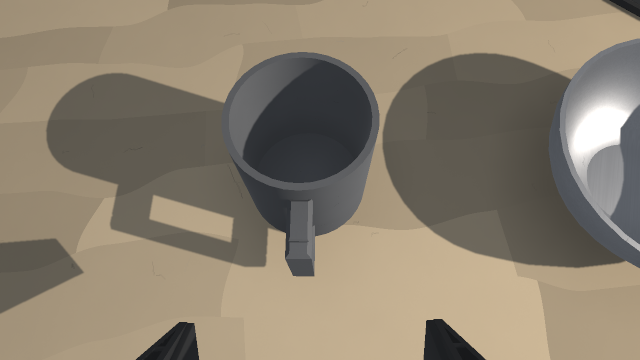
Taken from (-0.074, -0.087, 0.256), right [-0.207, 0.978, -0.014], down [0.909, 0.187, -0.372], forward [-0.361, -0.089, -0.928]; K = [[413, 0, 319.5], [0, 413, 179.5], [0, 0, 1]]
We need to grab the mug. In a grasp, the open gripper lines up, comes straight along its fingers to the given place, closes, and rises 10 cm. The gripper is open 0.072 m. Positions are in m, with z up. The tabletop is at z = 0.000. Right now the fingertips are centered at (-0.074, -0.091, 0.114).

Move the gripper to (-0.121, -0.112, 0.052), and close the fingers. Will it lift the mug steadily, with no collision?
Yes.
